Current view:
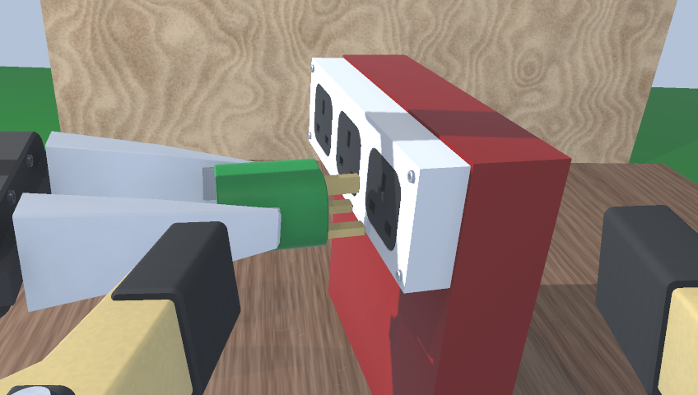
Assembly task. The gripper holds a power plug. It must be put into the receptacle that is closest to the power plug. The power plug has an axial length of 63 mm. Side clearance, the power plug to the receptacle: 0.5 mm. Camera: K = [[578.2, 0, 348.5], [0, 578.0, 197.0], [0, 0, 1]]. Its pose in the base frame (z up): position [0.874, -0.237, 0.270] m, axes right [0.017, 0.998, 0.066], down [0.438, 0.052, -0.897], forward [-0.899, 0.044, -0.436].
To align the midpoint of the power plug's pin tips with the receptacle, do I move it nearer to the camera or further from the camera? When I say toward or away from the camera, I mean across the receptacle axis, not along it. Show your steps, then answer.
Tip at (358, 197), receptacle at (381, 198)
Gap along the axis ≈ 9.0 mm
Pushed straight in, it lands at (376, 196)
Its miss has a component of 4.5 px further from the camera
Scale that way ≈ 0.72 px/mm
Offset = 4.5 / 0.72 = 6.2 mm
Final answer: Nearer
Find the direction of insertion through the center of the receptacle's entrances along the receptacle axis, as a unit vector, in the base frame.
[-0.26, 0.97, 0.00]
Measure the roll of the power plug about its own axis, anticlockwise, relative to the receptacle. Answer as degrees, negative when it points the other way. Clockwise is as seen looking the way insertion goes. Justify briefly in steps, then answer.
Across its tip, its midline runs from (357, 220) to (359, 174)
Matched to the receptacle, that would run from (357, 220) to (359, 174)
So it's rolled about 0°
Final answer: 0
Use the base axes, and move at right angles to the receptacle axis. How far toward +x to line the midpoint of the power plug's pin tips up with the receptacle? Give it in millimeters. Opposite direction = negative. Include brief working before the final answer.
Move toward the bottom of the picture ≈ 0.9 mm, along [0.44, 0.12, -0.89]
Move further from the camera ≈ -6.3 mm, along [-0.86, -0.23, -0.46]
x: 0.9 × 0.44 + -6.3 × -0.86 = 5.8 mm
Final answer: 5.8
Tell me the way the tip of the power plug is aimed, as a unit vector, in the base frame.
[-0.23, 0.97, 0.03]
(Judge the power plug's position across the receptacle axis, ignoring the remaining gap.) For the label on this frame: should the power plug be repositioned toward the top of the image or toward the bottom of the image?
Bottom
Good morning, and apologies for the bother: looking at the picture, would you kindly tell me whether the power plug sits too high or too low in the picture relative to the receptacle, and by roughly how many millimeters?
Too high, by 0.9 mm
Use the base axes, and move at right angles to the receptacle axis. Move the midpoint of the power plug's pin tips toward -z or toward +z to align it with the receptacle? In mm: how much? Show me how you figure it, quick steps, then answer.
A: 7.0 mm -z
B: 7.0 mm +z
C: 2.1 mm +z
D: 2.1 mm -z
Move toward the bottom of the picture ≈ 0.9 mm, along [0.44, 0.12, -0.89]
Move further from the camera ≈ -6.3 mm, along [-0.86, -0.23, -0.46]
z: 0.9 × -0.89 + -6.3 × -0.46 = 2.1 mm
Final answer: C
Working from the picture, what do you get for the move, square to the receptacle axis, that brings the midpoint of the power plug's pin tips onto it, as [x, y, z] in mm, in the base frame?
[5.8, 1.6, 2.1]
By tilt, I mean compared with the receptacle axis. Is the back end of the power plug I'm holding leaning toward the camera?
No.
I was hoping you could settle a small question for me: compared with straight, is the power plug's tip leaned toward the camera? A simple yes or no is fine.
Yes
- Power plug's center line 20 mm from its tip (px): (315, 201)
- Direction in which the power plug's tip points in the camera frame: [0.97, -0.08, 0.23]
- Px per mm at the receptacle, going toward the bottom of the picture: 2.2
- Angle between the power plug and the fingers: 5 degrees
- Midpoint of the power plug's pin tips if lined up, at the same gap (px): (362, 199)
